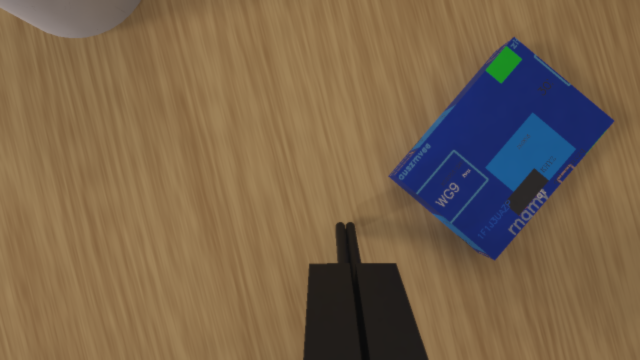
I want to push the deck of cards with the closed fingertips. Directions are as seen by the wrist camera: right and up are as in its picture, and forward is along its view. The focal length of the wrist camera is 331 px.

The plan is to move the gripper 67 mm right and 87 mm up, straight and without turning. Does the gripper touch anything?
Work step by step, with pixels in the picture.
Path of the gripper's tip: [344, 228] to [481, 51]
Height above the table: 5 mm to 5 mm
After 30 mm, a finger hits the deck of cards at [391, 175].
Answer: Yes

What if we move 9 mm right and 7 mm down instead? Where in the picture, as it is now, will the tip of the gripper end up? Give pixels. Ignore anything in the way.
[363, 243]
